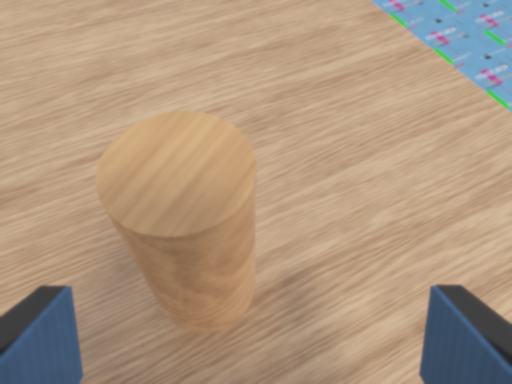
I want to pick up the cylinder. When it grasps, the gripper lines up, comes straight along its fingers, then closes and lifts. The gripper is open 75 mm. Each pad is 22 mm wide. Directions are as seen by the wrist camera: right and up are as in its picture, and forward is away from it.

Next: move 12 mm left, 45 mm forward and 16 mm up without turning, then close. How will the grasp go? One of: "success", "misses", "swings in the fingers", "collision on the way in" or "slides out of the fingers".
success

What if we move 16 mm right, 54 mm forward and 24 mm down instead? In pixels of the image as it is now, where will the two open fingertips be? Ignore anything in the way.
[192, 344] and [403, 344]

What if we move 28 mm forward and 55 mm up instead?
[122, 106] and [382, 107]

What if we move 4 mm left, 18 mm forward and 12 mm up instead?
[93, 260] and [378, 260]
